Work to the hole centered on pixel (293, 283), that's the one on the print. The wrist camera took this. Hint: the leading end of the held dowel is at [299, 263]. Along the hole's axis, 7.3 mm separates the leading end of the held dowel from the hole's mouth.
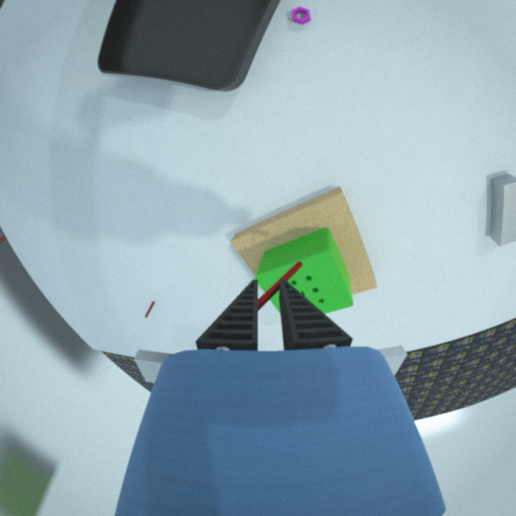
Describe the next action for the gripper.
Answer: Tilt the held dowel's tail end 18.7° to the right and 10.6° further from the camera, pivoting on its tip. Move the held dowel 2.5 mm to the left and 24.6 mm further from the camera. Then slide it straight in.
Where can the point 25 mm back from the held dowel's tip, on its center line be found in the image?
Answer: [284, 279]
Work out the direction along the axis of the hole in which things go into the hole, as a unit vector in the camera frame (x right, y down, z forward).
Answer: [0.22, -0.57, 0.79]
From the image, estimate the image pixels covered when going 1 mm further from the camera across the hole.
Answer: 1.0
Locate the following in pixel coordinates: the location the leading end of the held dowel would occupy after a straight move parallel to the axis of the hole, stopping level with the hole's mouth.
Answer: [300, 257]
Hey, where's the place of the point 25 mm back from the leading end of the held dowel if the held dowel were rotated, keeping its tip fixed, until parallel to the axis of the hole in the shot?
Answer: [296, 288]
